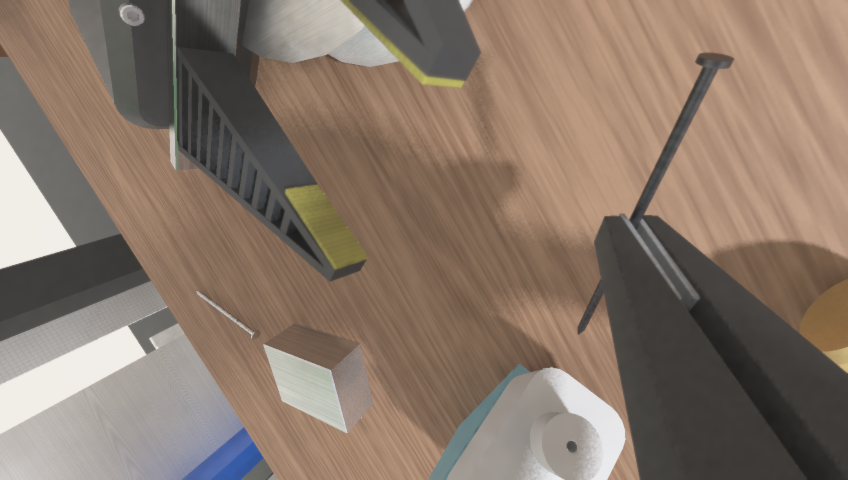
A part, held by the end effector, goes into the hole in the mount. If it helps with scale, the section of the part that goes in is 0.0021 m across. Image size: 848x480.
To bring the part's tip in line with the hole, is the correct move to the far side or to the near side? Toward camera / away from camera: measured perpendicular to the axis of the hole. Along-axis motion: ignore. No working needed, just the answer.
Near side

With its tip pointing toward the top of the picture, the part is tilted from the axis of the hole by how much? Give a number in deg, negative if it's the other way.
-23

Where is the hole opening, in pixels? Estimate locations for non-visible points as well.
[572, 446]

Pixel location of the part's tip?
[578, 334]

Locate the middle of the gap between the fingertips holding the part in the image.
[622, 225]

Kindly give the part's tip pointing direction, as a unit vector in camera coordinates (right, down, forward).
[0.01, 0.74, 0.68]

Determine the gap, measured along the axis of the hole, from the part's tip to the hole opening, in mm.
8 mm

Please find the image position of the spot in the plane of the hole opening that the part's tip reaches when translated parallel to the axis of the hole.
[568, 338]

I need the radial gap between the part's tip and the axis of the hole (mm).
30 mm
